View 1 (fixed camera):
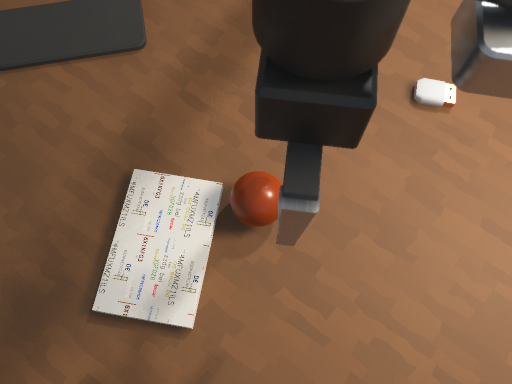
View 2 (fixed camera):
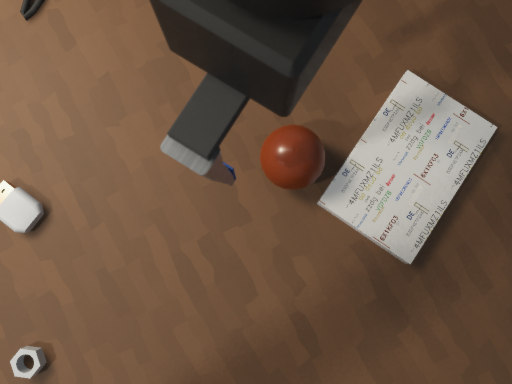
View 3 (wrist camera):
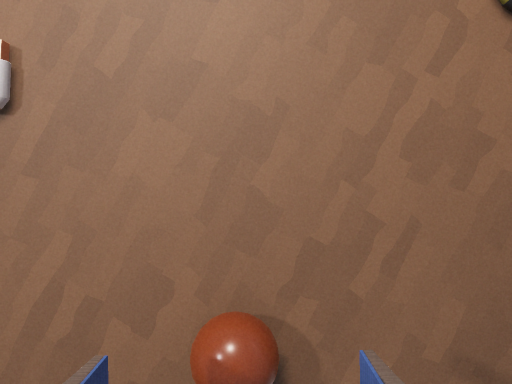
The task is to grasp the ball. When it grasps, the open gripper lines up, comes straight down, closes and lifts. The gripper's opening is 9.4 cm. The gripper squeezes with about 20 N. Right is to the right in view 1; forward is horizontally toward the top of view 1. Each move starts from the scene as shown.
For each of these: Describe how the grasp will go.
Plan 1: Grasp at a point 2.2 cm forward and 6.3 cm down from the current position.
A finger catches its edge, and pushes it aside.
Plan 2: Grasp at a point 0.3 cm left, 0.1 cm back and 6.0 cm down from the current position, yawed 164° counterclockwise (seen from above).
It slips out as the fingers close.
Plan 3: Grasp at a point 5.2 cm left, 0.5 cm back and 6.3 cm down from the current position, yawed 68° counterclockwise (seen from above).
A finger catches its edge, and pushes it aside.
